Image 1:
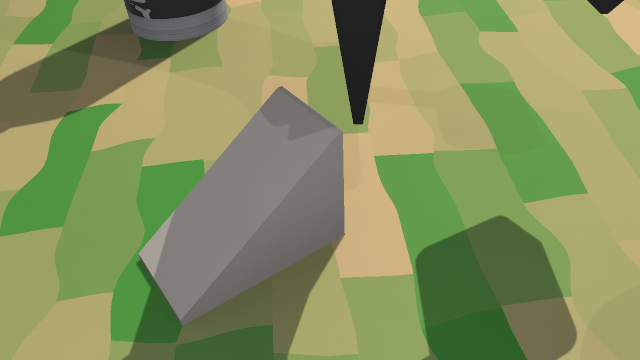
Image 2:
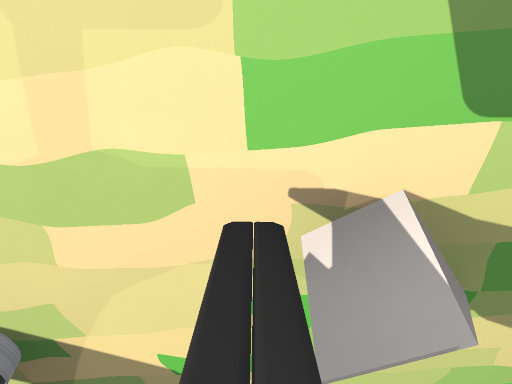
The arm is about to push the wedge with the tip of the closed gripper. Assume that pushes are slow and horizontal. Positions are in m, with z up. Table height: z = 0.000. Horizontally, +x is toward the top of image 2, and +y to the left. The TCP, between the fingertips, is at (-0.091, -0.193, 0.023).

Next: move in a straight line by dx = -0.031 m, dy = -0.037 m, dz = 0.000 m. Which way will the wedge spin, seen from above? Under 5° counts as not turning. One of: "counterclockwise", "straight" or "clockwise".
straight

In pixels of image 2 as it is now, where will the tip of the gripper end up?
(372, 294)

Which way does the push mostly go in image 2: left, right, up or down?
right
